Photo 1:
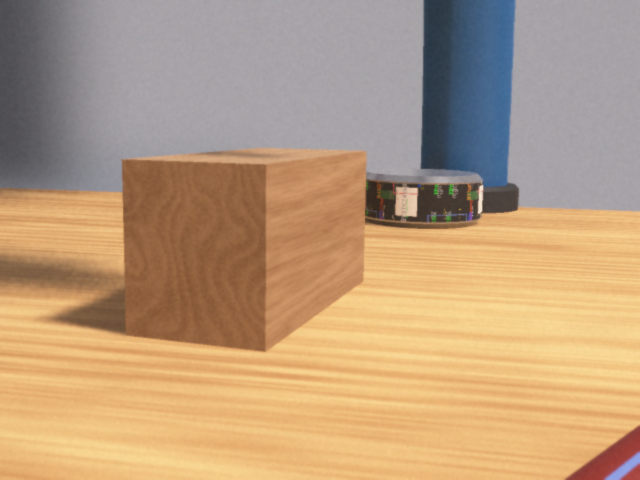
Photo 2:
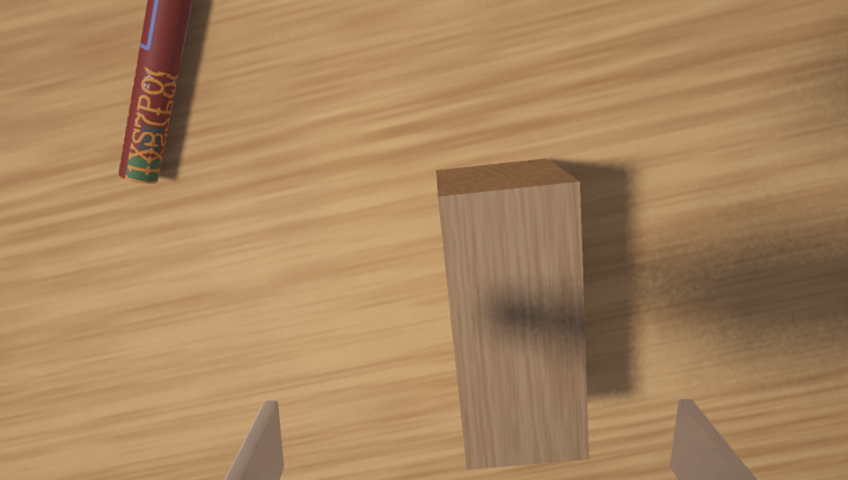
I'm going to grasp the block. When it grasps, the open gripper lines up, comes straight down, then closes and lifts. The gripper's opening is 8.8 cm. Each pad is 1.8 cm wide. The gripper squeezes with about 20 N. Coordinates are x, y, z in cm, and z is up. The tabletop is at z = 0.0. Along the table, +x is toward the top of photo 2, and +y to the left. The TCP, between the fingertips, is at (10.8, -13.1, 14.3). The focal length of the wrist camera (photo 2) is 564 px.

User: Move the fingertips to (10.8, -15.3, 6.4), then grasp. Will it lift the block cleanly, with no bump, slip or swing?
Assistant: No

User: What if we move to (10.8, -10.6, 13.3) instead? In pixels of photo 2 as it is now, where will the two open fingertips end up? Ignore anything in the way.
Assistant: (189, 407) and (550, 405)

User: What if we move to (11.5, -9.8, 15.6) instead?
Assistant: (101, 440) and (538, 438)
